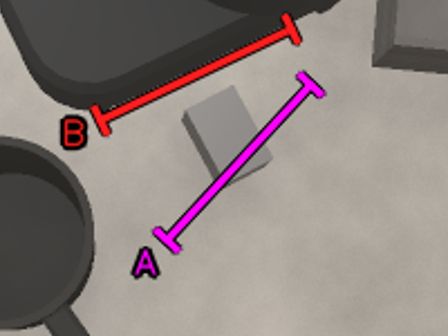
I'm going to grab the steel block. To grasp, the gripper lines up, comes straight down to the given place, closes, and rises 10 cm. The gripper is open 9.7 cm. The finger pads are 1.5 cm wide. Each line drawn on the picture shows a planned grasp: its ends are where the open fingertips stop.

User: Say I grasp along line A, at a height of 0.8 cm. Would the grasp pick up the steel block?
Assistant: Yes.
